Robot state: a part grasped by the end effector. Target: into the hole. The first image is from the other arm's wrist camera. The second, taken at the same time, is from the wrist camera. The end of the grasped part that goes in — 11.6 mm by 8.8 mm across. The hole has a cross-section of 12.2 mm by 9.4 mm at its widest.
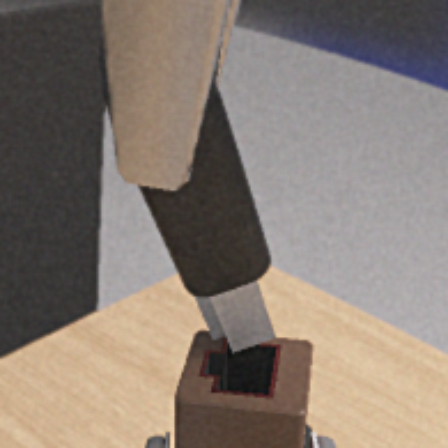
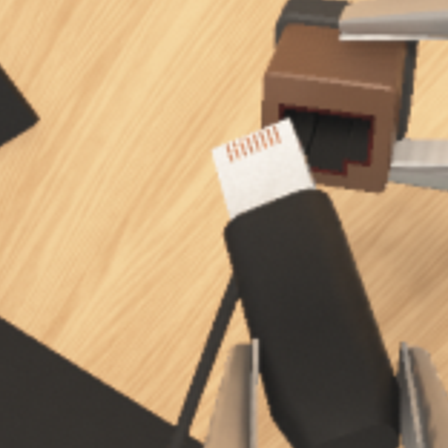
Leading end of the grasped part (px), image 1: (244, 316)
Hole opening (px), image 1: (247, 367)
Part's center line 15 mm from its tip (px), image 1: (220, 252)
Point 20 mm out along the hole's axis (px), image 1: (254, 238)
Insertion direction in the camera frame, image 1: [0.00, 0.78, 0.63]
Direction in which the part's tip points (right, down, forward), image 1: [0.26, 0.46, 0.85]
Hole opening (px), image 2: (325, 135)
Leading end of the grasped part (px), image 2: (257, 147)
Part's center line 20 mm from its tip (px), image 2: (290, 255)
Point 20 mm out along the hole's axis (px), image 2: (300, 218)
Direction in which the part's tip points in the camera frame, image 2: [-0.22, -0.82, 0.53]
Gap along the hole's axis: 2.9 mm
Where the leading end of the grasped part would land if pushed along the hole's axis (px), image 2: (261, 136)
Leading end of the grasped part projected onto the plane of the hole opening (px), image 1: (243, 332)

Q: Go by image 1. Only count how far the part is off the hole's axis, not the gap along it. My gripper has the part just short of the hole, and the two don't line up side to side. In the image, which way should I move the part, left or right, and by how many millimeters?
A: Right, 0.8 mm

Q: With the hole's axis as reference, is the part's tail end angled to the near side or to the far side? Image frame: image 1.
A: Near side

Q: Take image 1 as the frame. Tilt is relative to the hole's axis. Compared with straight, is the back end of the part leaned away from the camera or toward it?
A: Toward the camera

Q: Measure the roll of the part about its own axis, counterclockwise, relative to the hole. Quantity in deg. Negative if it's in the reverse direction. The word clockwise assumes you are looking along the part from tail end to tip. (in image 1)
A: +19.7

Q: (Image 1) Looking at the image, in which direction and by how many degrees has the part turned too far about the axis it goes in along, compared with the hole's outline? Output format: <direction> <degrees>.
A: counterclockwise 19.7

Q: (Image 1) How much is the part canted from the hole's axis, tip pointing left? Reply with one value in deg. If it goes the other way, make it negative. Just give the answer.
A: -13.7

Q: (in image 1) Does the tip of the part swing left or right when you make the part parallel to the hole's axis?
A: Left

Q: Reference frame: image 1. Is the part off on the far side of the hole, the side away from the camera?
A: Yes

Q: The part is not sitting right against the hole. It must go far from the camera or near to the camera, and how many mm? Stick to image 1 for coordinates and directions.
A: Near to the camera, by 9.3 mm.

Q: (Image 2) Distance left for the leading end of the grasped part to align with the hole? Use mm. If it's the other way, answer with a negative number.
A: -8.5

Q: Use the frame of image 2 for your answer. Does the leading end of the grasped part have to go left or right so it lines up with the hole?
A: Right

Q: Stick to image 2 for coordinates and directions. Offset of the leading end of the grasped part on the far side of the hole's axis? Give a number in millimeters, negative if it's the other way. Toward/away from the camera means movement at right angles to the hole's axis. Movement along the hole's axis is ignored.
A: +3.8

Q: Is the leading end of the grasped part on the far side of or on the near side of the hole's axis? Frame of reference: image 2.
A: Far side
